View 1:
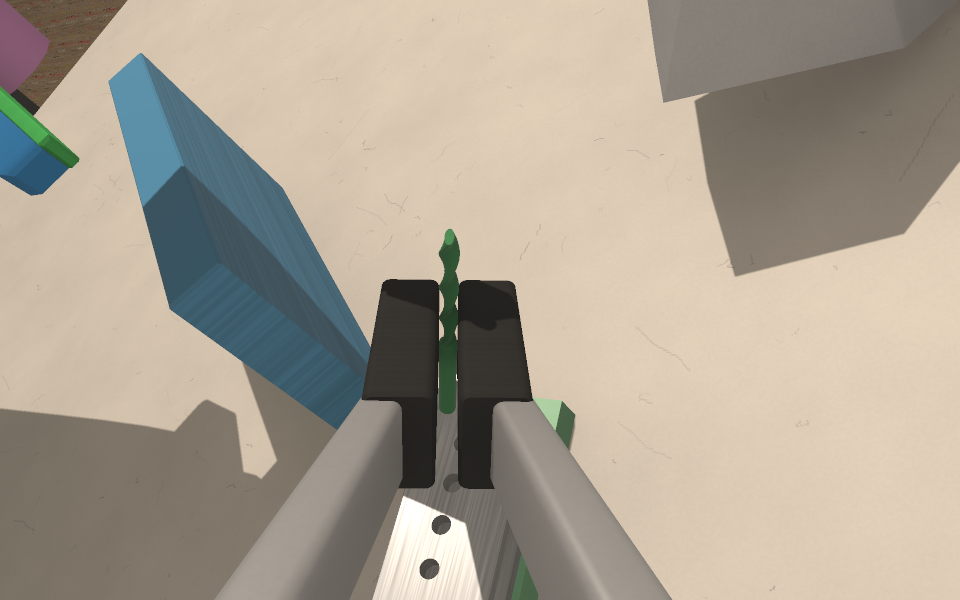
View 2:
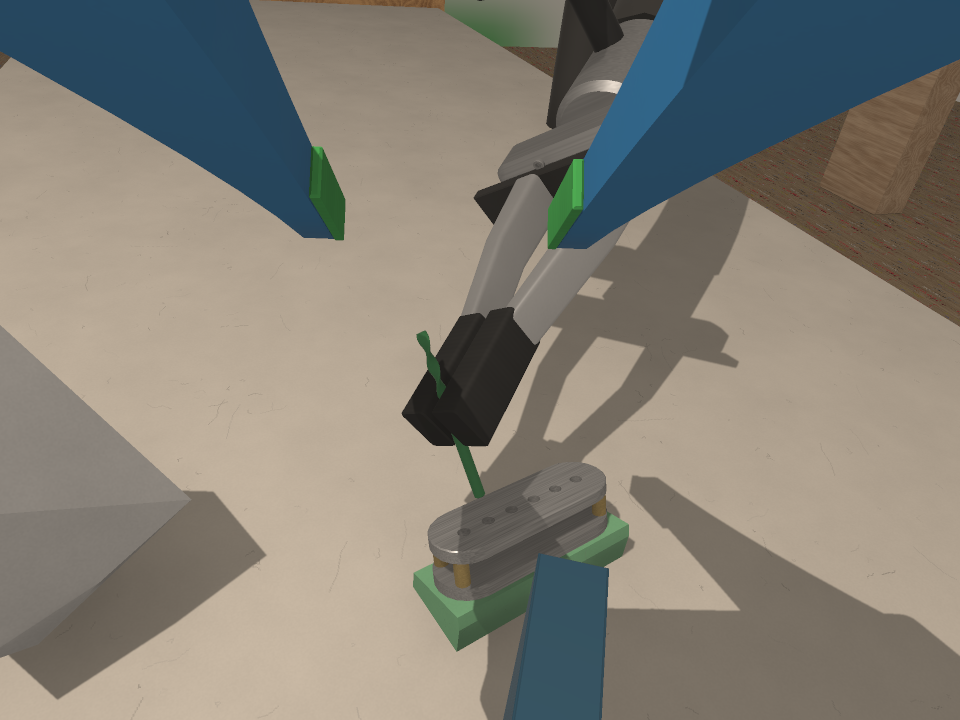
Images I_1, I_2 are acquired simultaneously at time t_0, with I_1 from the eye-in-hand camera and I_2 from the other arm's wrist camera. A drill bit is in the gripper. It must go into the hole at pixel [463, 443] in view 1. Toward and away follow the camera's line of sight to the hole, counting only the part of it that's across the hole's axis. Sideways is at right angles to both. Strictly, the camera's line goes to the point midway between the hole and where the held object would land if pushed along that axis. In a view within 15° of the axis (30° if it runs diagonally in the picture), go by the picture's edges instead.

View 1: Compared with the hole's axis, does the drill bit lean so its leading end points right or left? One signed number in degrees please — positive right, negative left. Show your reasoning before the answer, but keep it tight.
Leading end at (447, 407)
50 mm back along its center line: (449, 256)
If it were straight, that would be at (371, 274)
The difference has a component of 76.3 px right
At about 5.97 px/mm, that's 76.3 / 5.97 = 12.8 mm
Its back end leans asin(12.8 / 50) = 15° that way, so its leading end points left
Final answer: -15
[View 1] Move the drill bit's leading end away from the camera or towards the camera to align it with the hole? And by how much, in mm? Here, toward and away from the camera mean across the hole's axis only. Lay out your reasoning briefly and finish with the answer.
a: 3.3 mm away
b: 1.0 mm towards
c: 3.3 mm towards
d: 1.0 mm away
View 1: leading end at (447, 407), hole at (463, 443)
View 2: leading end at (480, 495), hole at (488, 520)
Let g be the gap along the axis, d the offset away from view 1's camera, and s the offset to the right in view 1
s ≈ 0.8 mm
In view 1 it looks 8.2 mm out along the axis: 0.47 g + 0.88 d = 8.2
In view 2 it looks 7.7 mm out along the axis: 0.83 g - 0.53 d + 0.16 s = 7.7
Solving: g = 11.2 mm, d = 3.3 mm
Final answer: c
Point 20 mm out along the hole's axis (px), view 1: (439, 402)
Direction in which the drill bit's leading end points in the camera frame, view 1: [-0.04, 0.61, 0.79]
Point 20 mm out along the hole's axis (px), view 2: (482, 466)
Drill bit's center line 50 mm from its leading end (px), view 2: (426, 347)
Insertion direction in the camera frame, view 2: [0.09, 0.93, 0.35]
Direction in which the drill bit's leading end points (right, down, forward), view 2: [0.32, 0.92, 0.21]
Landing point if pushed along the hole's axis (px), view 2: (483, 526)
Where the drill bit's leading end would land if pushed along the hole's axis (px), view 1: (460, 430)
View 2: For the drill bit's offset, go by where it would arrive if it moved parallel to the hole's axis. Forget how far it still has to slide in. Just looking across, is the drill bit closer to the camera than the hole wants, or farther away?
closer
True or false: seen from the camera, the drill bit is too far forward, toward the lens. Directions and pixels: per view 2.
True
